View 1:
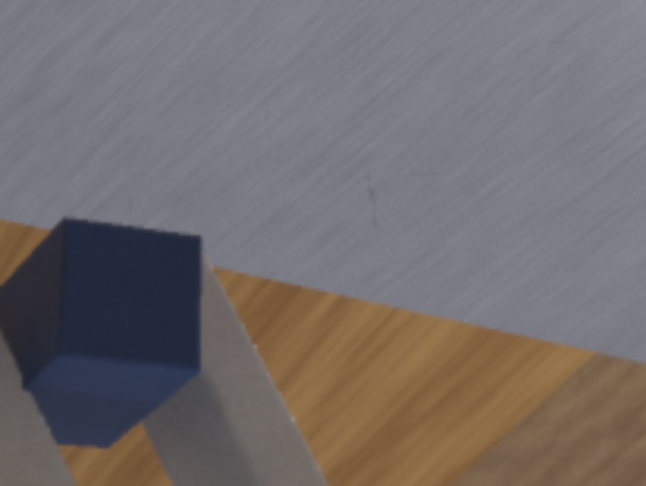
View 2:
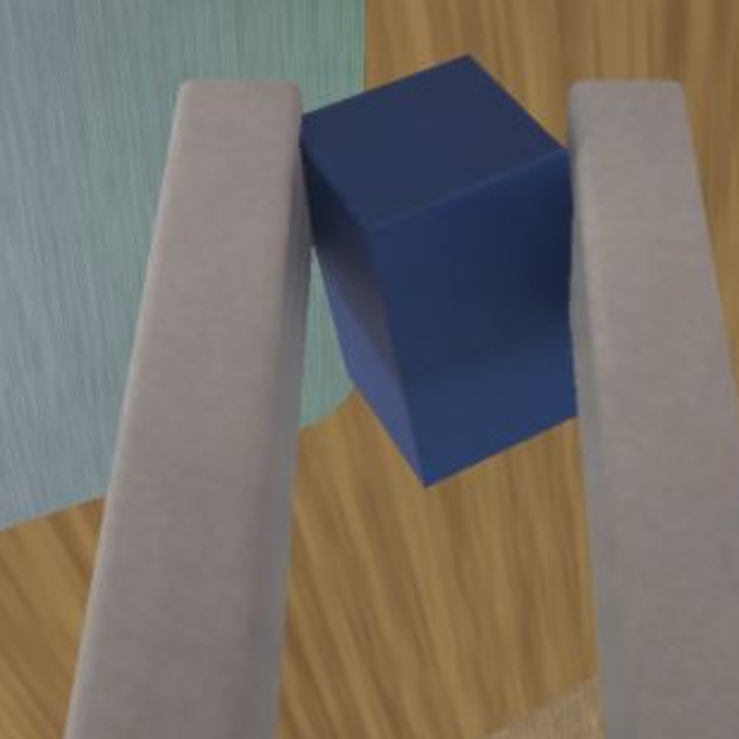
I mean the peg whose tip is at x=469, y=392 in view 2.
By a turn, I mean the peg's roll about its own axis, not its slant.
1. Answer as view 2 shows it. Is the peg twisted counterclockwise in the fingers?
Yes

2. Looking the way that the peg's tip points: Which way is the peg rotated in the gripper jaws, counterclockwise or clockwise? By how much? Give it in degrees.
26 degrees counterclockwise

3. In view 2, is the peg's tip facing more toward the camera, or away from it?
Away

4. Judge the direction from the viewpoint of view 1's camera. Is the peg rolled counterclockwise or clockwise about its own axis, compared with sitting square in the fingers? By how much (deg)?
26 degrees clockwise
